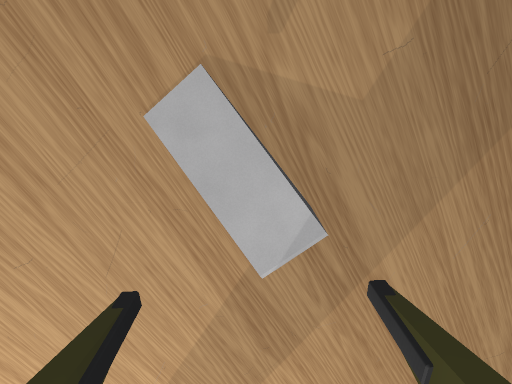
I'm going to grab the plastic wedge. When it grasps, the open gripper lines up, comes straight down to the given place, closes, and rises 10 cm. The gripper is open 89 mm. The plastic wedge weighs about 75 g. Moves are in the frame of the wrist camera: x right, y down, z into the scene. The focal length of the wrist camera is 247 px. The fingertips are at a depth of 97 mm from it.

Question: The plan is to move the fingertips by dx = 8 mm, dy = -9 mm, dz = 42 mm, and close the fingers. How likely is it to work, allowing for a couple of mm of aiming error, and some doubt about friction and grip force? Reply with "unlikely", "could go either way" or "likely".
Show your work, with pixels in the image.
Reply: Open fingertips: (189, 250) and (347, 243)
Their height above the table: 23 mm
Way in: clear.
The fingers overlap it by 13 mm from their tips.
They meet a corner or a slope.
That's too steep for friction to hold.
Answer: unlikely
